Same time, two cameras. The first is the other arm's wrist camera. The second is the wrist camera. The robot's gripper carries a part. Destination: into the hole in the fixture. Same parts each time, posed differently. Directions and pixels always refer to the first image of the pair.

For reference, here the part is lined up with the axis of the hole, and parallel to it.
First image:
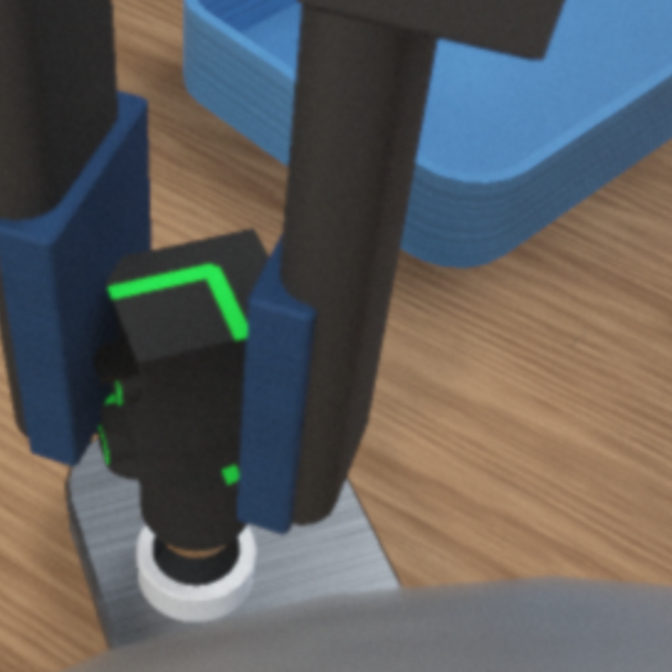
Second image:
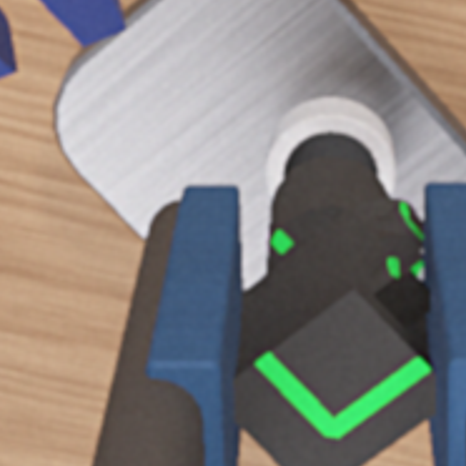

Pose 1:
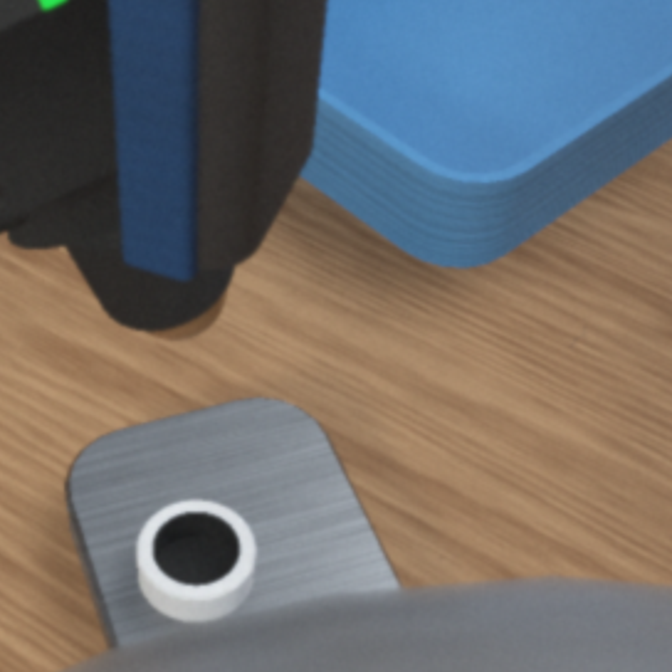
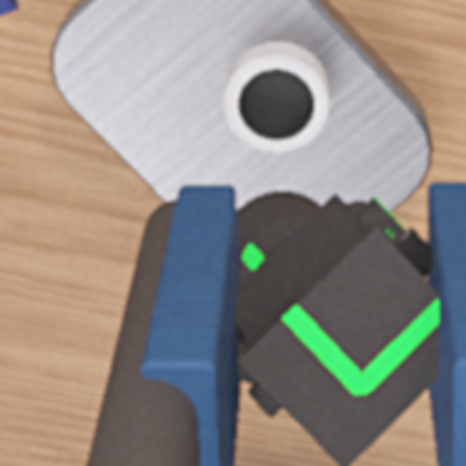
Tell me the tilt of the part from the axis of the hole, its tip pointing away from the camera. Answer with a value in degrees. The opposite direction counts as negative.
+8
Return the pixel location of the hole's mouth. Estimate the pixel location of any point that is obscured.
(196, 547)

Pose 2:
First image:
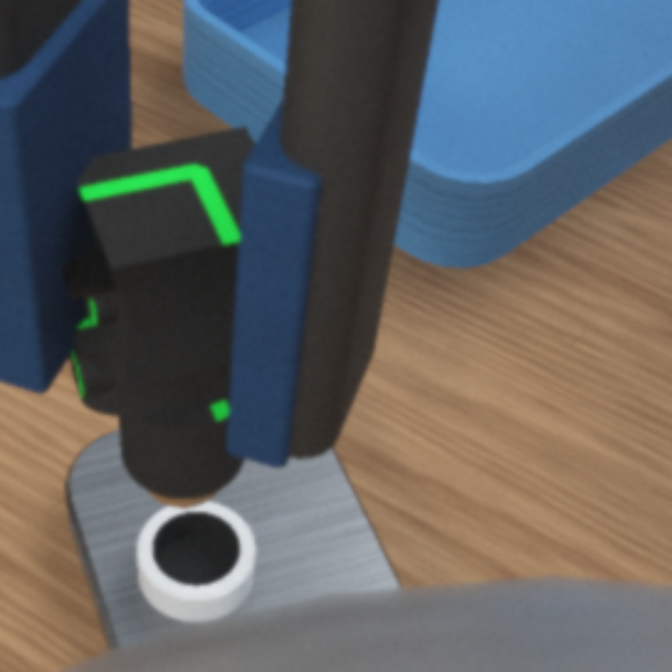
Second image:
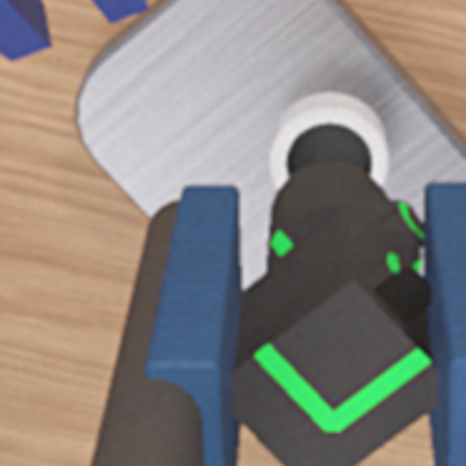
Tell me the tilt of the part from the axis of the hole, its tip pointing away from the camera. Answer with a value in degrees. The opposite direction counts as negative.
0
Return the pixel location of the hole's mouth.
(196, 547)

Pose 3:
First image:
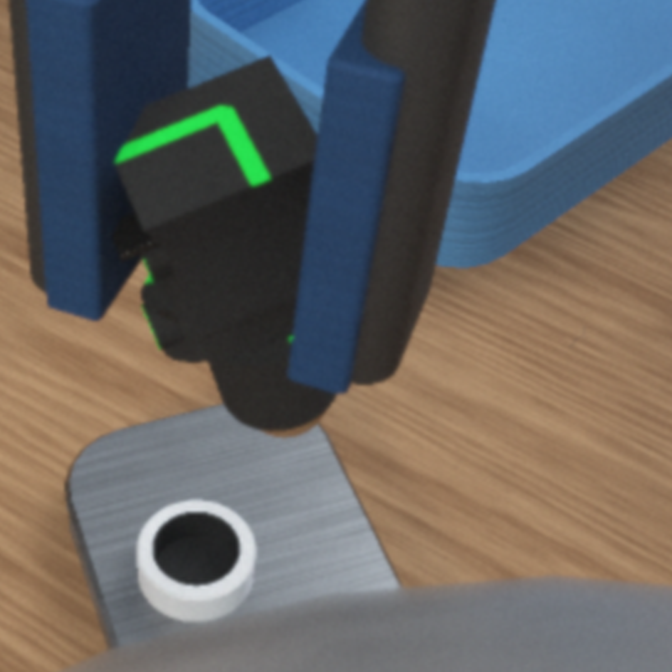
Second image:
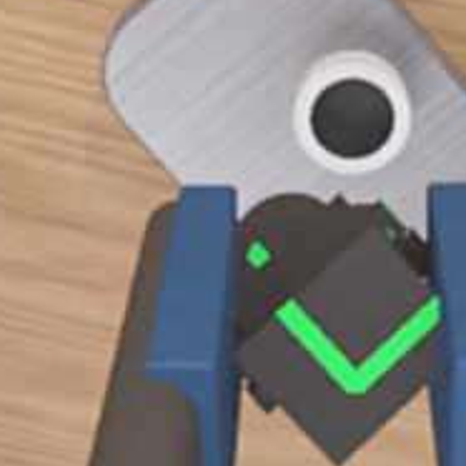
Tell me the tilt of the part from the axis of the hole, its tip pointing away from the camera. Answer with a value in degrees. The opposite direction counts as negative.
+6
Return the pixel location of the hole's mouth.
(196, 547)

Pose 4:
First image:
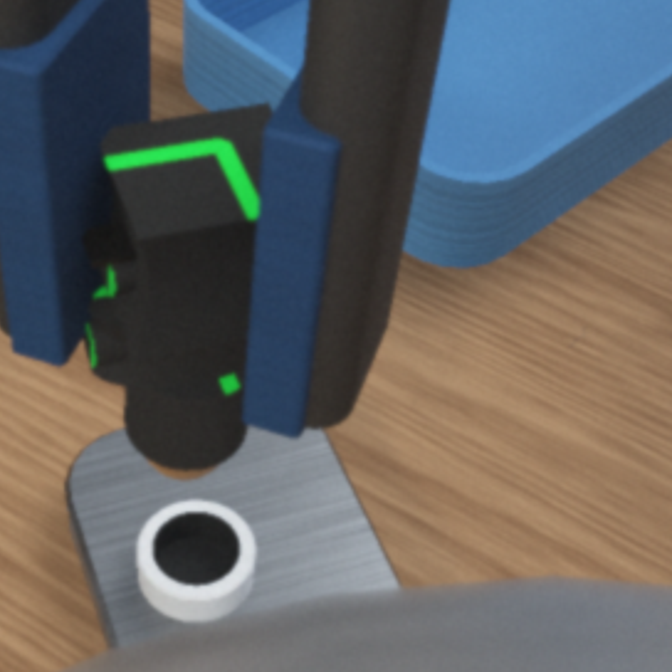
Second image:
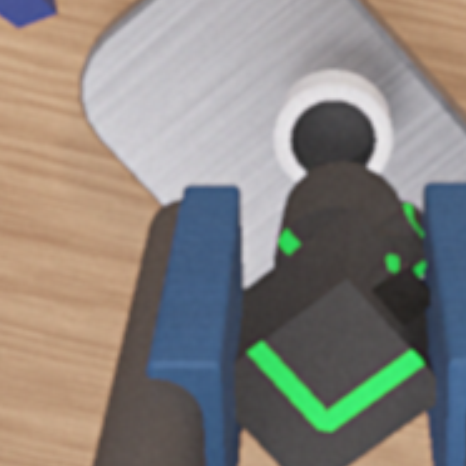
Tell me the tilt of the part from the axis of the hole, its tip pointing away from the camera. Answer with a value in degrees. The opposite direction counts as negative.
+1
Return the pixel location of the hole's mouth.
(196, 547)

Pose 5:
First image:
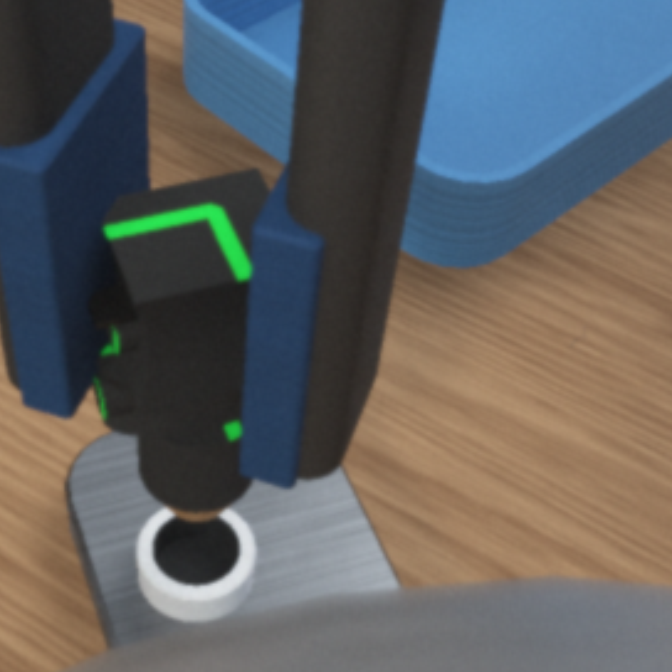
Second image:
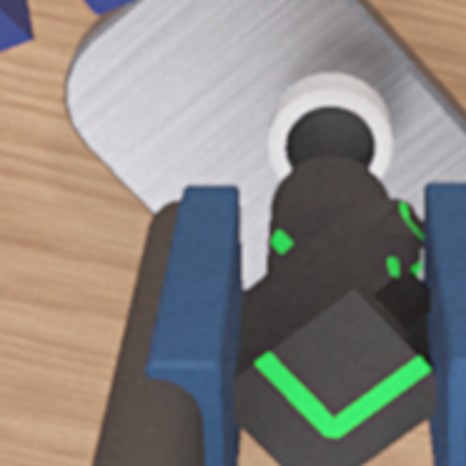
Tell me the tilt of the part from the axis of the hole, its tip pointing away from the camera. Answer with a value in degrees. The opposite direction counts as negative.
0
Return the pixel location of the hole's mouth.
(196, 547)
